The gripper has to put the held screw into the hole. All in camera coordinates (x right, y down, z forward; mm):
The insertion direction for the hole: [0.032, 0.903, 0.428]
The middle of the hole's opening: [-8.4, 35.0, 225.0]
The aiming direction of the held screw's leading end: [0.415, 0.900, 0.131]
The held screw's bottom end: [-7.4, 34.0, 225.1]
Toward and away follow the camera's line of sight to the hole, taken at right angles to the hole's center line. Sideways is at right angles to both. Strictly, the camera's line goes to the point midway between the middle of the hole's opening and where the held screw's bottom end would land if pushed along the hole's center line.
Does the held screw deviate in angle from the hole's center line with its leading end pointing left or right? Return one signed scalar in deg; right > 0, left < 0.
21.7
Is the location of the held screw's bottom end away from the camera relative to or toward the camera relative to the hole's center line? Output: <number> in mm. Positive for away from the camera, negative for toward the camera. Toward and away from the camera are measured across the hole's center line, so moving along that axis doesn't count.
0.4
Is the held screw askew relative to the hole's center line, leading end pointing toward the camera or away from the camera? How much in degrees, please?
toward, 18.3 deg
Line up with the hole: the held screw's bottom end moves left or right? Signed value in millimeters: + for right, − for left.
-1.1
